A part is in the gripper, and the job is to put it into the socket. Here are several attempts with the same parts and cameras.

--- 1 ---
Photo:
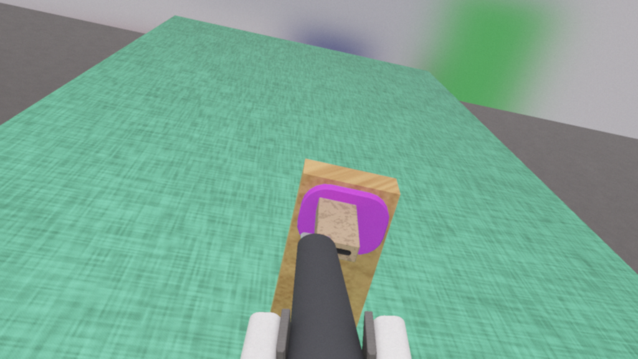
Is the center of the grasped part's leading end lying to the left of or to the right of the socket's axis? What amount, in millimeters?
left, 7 mm
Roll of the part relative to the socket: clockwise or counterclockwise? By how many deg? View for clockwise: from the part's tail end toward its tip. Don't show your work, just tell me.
counterclockwise, 2°
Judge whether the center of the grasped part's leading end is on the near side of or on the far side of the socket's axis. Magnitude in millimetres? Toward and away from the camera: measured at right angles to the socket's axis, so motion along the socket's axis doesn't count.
near side, 6 mm

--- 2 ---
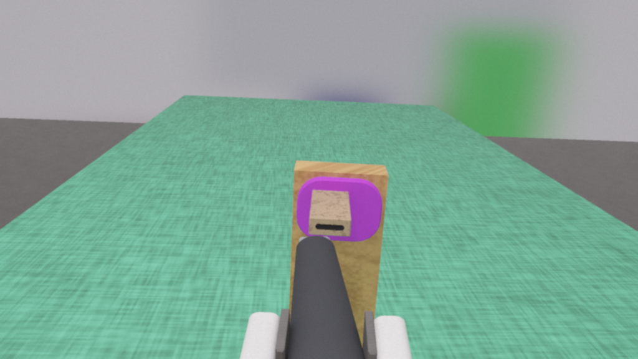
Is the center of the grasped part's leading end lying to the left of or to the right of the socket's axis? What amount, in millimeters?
left, 5 mm
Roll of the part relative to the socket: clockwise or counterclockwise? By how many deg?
counterclockwise, 2°
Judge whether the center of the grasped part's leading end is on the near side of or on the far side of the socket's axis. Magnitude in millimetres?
near side, 1 mm

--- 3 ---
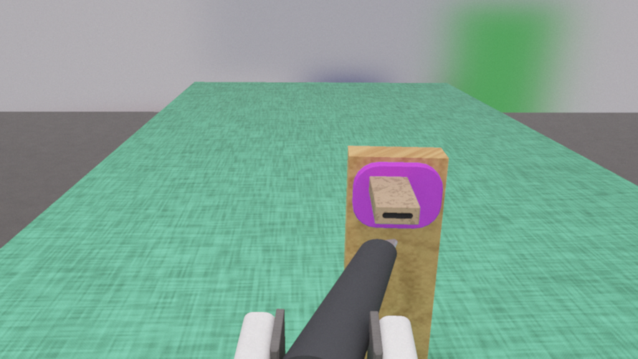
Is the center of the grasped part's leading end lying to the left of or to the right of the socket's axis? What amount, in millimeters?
left, 7 mm
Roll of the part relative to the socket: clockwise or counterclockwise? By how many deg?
counterclockwise, 17°
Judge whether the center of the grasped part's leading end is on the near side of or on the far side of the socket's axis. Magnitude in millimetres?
far side, 5 mm

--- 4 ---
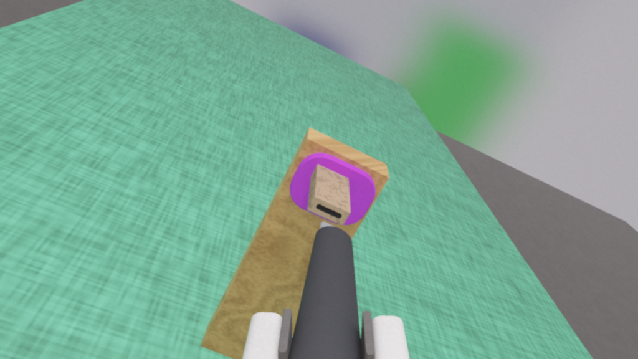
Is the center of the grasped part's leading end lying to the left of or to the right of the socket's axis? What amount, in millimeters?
right, 2 mm
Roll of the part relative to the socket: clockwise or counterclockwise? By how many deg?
clockwise, 2°
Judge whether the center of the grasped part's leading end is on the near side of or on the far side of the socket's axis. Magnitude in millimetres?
near side, 5 mm

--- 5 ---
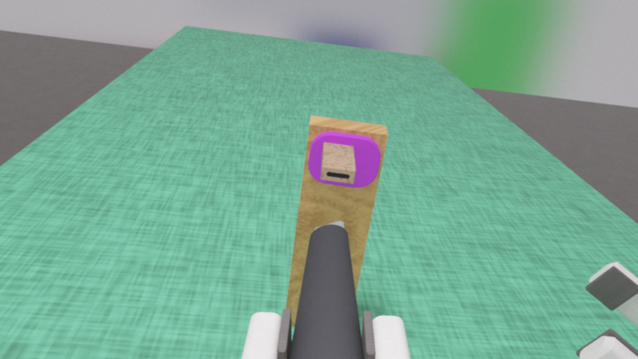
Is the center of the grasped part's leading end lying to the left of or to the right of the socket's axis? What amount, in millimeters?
left, 4 mm
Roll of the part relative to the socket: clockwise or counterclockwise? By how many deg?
counterclockwise, 26°
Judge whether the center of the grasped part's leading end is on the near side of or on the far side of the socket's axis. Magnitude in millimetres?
near side, 8 mm

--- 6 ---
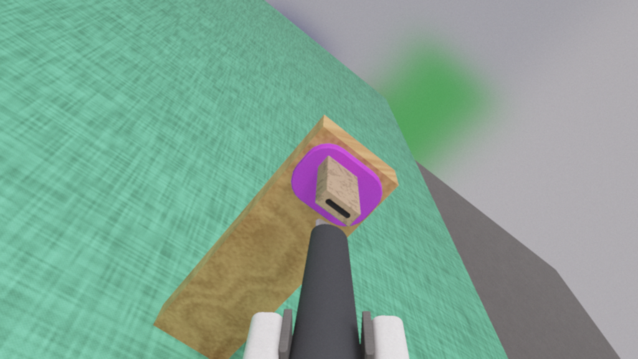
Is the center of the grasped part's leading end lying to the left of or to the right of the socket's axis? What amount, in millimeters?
left, 3 mm
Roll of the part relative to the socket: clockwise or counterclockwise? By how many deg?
counterclockwise, 9°
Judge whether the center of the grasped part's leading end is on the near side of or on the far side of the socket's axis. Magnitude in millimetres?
far side, 4 mm

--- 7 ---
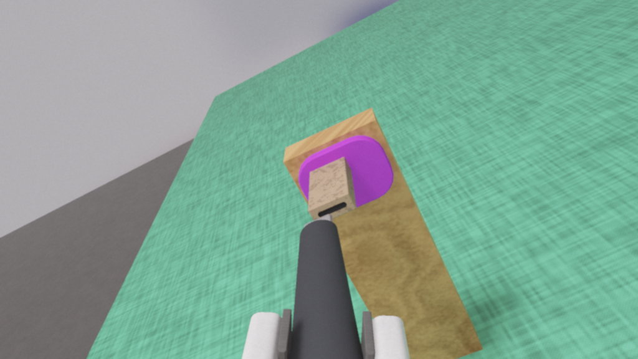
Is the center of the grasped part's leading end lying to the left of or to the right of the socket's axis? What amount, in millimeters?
left, 5 mm
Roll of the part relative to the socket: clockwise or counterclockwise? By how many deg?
0°
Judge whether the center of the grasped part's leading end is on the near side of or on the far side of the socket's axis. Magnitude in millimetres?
far side, 2 mm

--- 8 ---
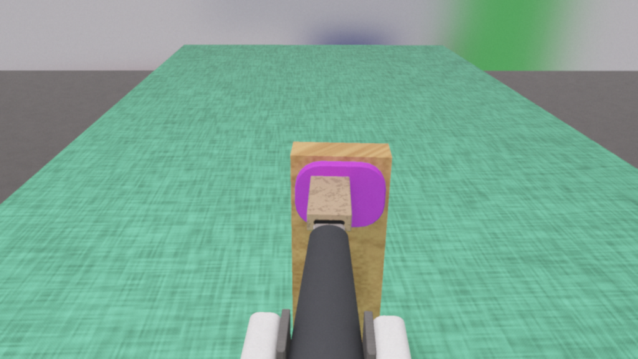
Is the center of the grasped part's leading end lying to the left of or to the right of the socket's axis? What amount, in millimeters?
0 mm
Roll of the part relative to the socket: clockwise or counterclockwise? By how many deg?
0°
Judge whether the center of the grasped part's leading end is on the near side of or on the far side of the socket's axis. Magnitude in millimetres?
0 mm
